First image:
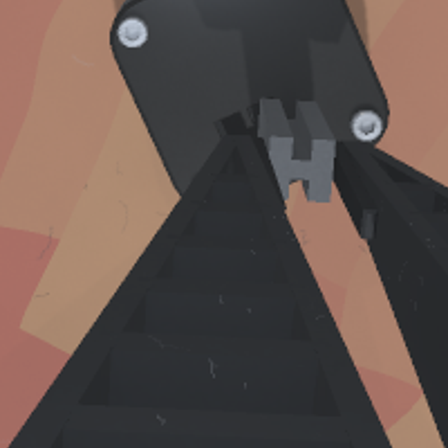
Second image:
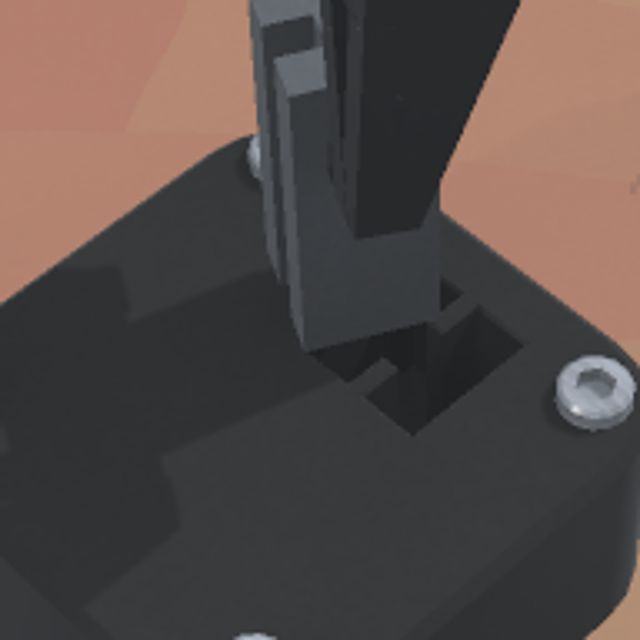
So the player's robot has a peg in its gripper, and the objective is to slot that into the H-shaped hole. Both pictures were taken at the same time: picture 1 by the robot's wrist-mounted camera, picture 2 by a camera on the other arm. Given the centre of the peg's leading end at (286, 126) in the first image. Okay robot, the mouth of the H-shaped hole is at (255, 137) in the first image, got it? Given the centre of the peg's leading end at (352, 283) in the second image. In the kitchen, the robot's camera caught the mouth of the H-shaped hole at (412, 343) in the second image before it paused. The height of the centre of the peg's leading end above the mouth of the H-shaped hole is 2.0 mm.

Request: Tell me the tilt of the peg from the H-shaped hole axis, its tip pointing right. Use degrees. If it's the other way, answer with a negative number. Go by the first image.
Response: 0

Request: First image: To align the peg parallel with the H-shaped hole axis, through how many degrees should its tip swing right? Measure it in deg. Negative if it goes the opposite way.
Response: 0
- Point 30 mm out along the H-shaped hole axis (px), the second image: (411, 53)
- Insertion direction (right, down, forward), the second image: [0.04, 0.59, 0.81]
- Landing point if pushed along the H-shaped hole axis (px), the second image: (352, 300)

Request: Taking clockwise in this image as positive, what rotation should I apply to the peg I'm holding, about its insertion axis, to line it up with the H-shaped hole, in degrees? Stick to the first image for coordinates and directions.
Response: -27°

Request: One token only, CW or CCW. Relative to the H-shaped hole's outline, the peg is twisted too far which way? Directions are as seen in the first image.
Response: CW

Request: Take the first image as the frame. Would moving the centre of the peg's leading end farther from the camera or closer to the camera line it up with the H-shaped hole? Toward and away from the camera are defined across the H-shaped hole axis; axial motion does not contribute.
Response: Farther

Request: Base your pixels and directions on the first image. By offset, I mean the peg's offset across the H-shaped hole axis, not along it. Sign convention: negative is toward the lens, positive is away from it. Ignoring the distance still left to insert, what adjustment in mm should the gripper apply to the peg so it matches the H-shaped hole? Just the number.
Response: 1.2
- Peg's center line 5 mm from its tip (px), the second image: (350, 239)
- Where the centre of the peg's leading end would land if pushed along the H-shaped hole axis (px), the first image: (285, 124)
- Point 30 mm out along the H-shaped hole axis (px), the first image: (266, 189)
